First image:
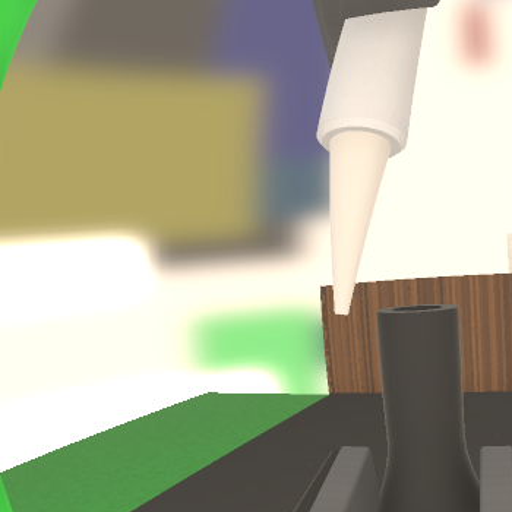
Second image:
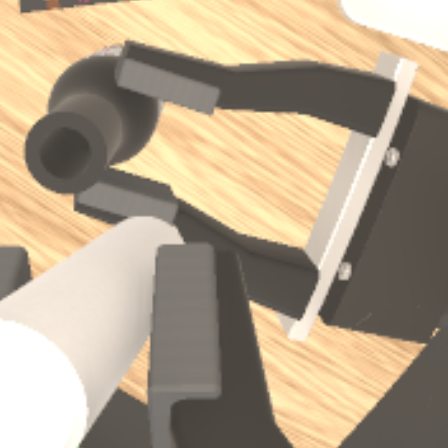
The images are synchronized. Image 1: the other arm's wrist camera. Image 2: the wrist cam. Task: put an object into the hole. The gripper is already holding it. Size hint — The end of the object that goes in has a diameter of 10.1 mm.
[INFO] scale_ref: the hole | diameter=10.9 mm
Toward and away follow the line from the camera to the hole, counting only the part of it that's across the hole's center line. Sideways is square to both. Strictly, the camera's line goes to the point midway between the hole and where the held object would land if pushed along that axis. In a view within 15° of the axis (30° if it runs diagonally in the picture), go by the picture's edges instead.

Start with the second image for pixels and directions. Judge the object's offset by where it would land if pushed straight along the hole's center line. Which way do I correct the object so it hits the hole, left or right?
left
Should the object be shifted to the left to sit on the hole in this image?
Yes
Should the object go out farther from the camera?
No
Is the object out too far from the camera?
Yes
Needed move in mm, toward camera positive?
5.7 mm
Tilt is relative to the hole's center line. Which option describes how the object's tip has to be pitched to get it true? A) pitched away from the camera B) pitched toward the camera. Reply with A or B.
B
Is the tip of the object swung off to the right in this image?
Yes.
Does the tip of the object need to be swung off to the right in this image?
No.
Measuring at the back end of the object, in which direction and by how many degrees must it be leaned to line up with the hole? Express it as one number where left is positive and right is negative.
-10°
